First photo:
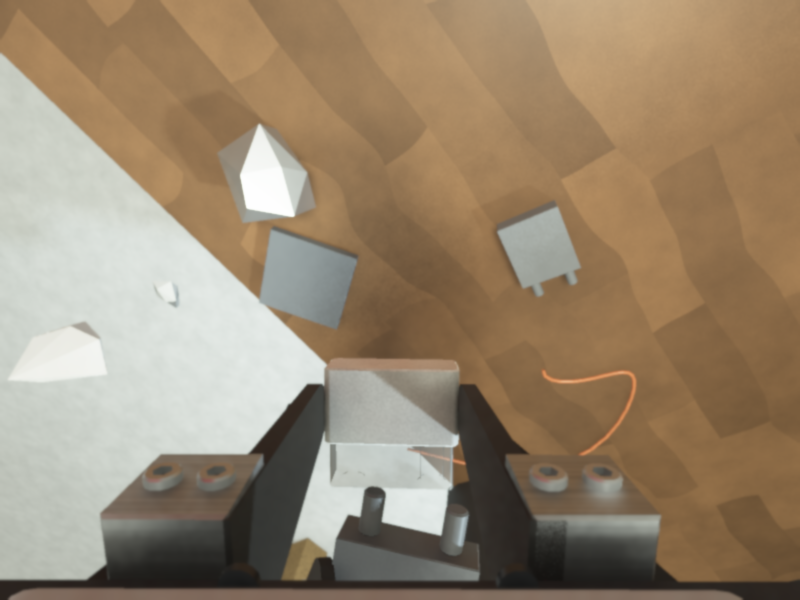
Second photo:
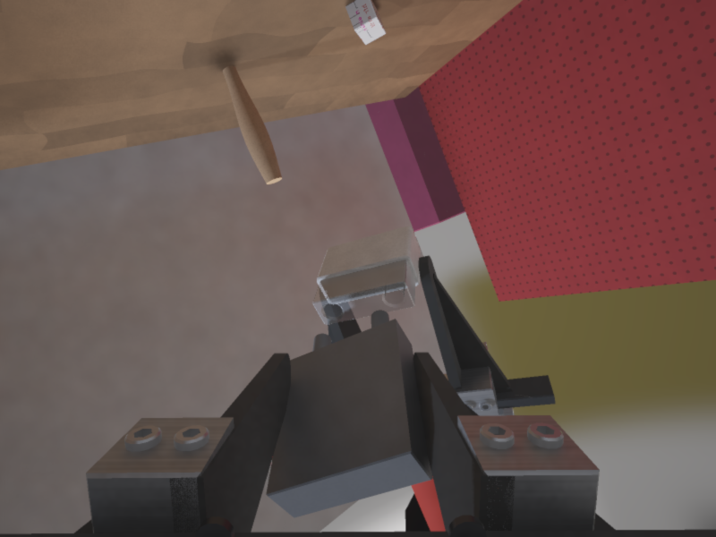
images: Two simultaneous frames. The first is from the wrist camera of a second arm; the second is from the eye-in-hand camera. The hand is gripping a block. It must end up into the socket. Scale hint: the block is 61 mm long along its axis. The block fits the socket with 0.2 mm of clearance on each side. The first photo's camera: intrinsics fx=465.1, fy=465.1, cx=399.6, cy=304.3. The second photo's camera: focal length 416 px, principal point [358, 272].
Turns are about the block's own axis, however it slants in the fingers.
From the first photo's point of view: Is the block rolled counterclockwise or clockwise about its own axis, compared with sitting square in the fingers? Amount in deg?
Clockwise, 27°
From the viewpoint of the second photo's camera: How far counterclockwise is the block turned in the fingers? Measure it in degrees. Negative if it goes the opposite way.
27
